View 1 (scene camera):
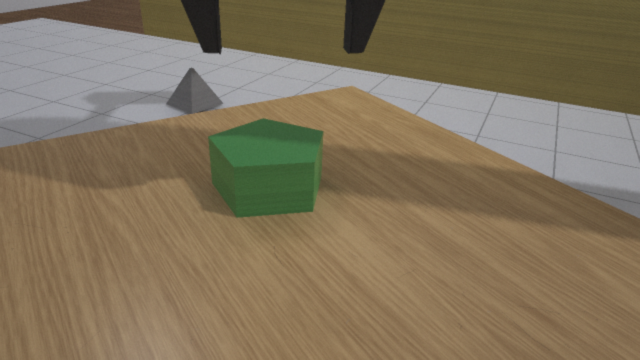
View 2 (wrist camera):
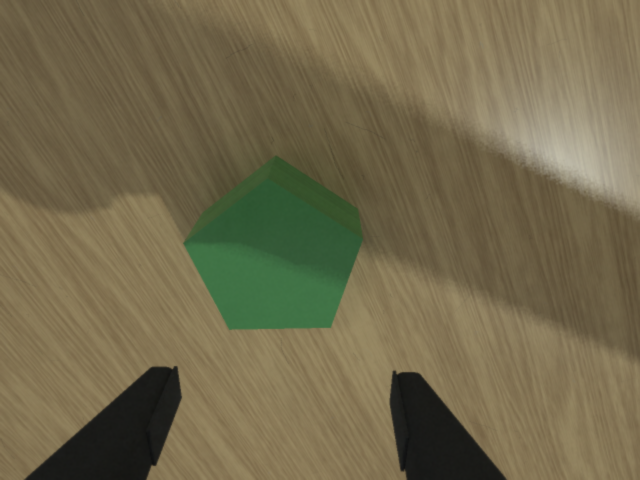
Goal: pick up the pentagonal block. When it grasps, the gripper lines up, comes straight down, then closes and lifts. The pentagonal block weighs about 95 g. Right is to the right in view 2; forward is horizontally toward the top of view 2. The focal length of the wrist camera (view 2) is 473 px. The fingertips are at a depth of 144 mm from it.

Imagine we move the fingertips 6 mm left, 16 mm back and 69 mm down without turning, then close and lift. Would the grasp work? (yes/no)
yes

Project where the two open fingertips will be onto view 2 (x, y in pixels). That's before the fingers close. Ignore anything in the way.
(214, 301) and (356, 305)
